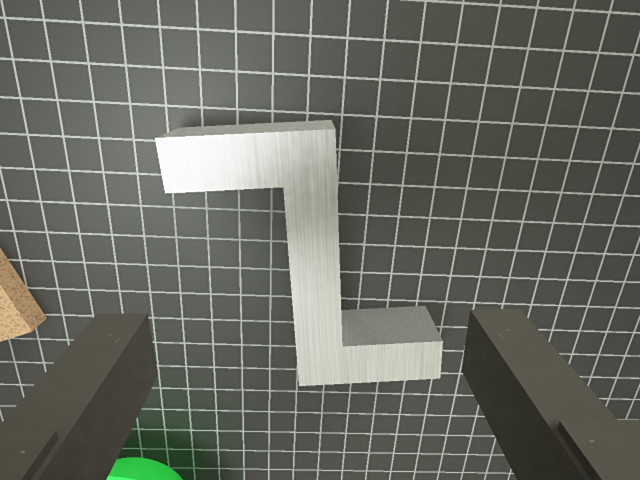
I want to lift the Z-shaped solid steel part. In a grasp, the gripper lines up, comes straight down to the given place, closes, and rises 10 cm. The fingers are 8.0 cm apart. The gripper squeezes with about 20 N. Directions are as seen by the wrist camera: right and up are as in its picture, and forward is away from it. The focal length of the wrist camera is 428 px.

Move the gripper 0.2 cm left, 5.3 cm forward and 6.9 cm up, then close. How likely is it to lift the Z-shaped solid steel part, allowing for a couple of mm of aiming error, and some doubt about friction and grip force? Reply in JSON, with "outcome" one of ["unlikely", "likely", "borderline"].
{"outcome": "unlikely"}

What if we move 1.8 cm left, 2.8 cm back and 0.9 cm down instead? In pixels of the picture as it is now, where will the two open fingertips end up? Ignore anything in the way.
[3, 426] and [421, 419]

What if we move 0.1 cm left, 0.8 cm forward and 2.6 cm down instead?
[160, 431] and [449, 426]

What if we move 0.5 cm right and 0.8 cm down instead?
[174, 373] and [484, 368]

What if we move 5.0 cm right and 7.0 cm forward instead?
[338, 303] and [528, 300]

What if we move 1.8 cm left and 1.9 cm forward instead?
[117, 328] and [383, 324]

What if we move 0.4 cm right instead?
[169, 343] and [479, 339]

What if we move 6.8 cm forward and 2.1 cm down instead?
[217, 354] and [409, 352]
